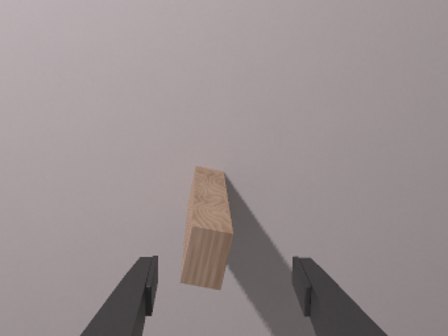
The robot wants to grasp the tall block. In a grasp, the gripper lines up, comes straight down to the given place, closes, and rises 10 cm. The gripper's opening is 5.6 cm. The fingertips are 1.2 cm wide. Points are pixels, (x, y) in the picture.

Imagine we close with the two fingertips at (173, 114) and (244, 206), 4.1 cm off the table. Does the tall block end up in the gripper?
No
